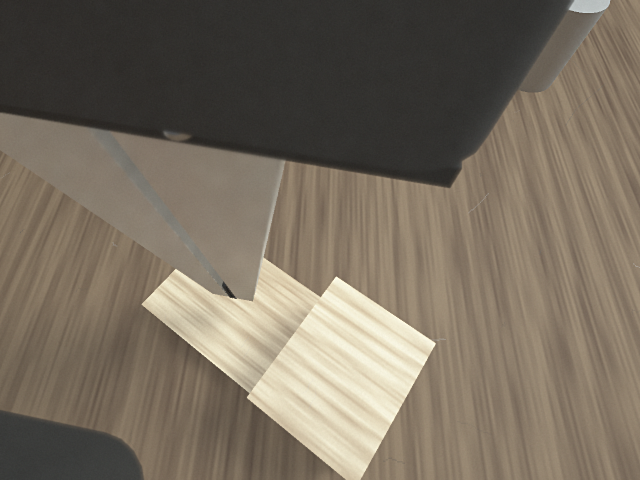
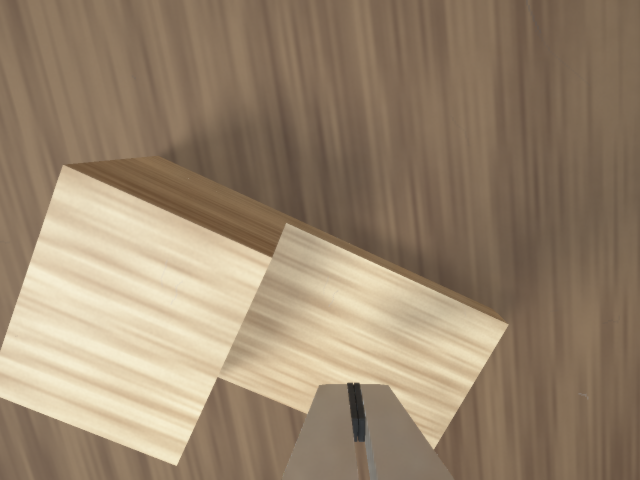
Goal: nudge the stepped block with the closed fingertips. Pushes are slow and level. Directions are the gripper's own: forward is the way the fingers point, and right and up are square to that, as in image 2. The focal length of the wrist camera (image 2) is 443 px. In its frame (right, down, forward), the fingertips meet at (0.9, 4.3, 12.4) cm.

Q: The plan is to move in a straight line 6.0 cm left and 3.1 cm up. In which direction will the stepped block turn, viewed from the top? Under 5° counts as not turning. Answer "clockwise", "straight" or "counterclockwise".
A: straight

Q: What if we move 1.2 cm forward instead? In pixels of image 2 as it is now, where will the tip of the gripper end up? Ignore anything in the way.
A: (350, 371)

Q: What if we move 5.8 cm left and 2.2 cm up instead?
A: (140, 317)

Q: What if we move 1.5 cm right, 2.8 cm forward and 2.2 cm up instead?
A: (393, 284)

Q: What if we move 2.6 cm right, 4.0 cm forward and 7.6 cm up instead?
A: (427, 117)
